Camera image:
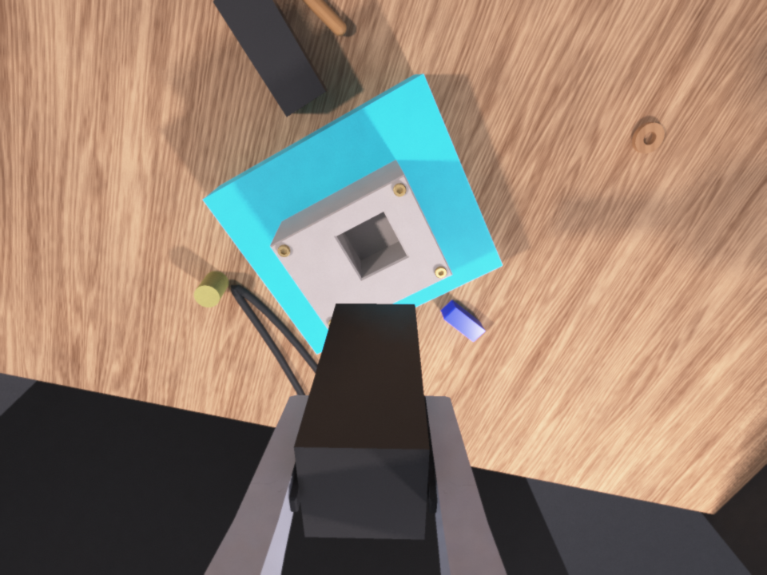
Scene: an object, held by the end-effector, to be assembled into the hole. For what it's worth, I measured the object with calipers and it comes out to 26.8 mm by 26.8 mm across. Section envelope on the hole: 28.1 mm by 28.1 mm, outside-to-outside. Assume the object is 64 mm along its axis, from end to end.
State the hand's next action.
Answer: Swing the object's rear end 5 degrees right and 3 degrees away from the camera, pivoting on its tip. Twist it 27 degrees counterclockwise, as seen from its rear end. Shift the object 3.0 mm right and 0.7 mm towards the camera. Then guide it straight in.
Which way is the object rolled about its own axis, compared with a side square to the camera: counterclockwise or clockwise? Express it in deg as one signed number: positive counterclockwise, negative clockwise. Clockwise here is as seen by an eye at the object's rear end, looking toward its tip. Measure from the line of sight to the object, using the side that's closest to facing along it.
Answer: 5
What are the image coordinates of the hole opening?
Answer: [372, 246]
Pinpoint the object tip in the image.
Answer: [375, 337]
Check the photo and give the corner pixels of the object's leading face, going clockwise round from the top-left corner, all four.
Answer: [335, 303], [415, 303], [413, 369], [339, 369]
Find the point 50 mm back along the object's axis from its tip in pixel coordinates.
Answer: [367, 446]
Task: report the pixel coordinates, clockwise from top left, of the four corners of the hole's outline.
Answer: [336, 236], [383, 212], [407, 256], [361, 278]
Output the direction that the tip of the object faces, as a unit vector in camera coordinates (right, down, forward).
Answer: [0.03, -0.41, 0.91]
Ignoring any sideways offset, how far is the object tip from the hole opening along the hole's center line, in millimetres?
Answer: 85.9 mm
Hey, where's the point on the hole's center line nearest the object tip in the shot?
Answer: [384, 335]
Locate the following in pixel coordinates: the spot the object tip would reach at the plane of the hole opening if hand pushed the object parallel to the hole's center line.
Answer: [366, 248]
